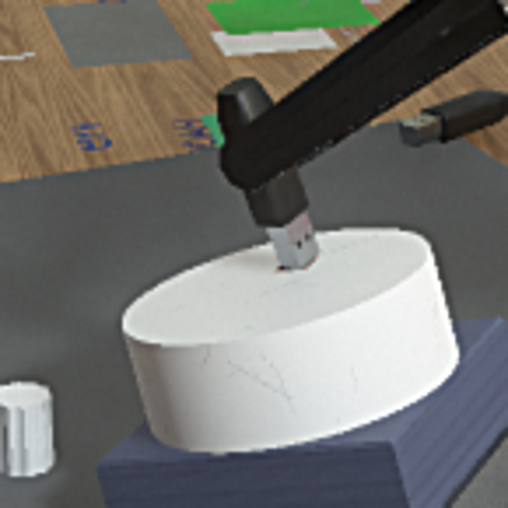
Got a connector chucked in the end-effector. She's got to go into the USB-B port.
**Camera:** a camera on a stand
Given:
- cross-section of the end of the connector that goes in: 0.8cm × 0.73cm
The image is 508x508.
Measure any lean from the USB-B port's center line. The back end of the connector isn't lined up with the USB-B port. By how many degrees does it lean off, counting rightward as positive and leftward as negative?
-4°
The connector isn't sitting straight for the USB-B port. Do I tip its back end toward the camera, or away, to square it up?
Away
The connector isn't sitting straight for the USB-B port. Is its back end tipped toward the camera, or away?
Toward
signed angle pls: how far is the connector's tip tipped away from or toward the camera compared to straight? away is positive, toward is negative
+8°
